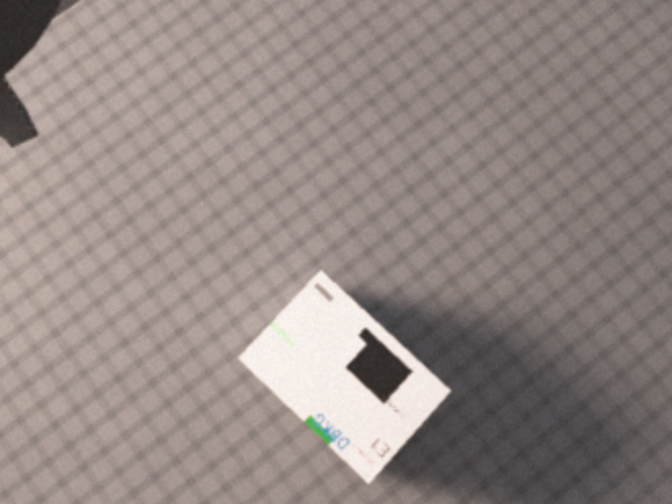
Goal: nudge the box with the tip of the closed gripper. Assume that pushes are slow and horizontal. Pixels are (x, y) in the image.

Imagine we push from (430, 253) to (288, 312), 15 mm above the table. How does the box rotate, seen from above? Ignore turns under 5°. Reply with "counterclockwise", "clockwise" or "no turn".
counterclockwise
